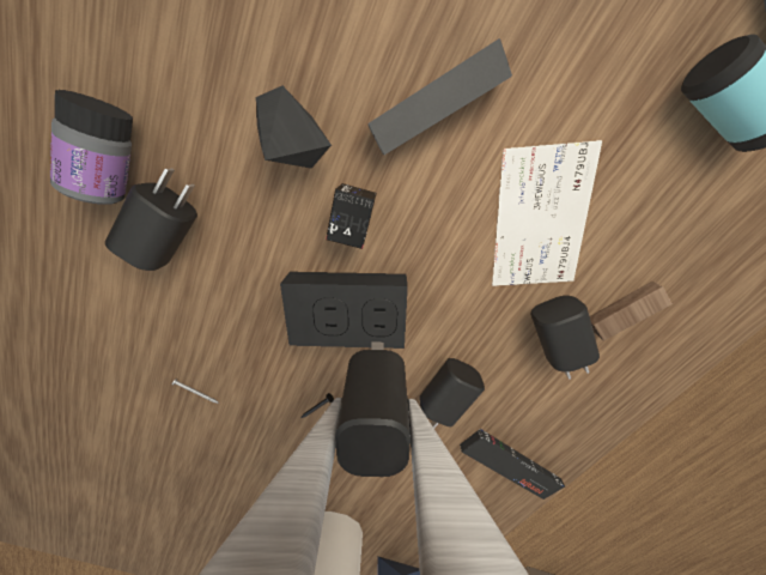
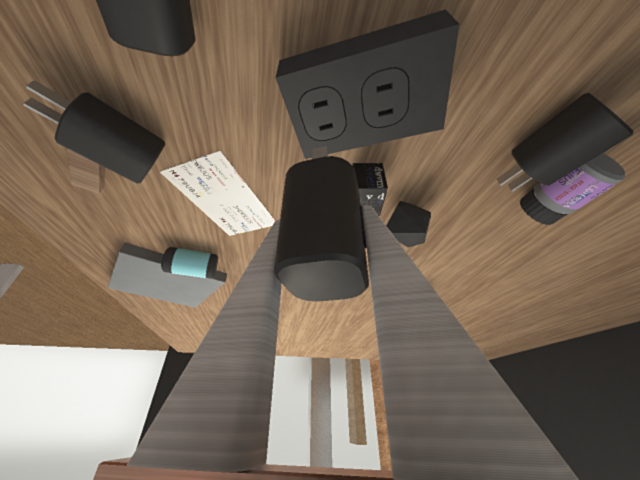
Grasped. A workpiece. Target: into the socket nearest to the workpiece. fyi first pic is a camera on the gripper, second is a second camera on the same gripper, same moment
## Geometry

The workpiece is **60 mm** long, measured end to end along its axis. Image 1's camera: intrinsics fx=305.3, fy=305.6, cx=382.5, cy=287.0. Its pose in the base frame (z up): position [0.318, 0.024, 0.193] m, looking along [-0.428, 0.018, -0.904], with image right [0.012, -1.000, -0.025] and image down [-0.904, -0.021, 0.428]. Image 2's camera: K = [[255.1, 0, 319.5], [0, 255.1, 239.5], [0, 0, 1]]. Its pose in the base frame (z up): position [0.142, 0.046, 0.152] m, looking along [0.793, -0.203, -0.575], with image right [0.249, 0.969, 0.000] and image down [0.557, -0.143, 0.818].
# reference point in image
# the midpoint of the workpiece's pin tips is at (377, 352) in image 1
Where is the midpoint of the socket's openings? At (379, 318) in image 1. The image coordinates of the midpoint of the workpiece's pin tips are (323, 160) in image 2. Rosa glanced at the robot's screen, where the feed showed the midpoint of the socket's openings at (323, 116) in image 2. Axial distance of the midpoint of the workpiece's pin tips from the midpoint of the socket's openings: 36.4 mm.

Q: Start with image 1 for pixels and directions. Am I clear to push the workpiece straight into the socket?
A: Yes. It's lined up and straight, so push it straight in.
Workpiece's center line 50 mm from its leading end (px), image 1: (373, 429)
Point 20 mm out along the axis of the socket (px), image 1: (378, 335)
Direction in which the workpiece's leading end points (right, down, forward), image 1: [0.02, -0.42, 0.91]
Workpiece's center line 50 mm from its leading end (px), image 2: (323, 256)
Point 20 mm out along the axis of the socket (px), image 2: (323, 138)
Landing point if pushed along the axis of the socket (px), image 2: (322, 116)
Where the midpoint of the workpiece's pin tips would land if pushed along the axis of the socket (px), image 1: (380, 318)
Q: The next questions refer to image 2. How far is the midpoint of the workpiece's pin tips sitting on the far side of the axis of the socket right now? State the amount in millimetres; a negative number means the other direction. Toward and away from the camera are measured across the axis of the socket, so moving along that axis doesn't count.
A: +0.3
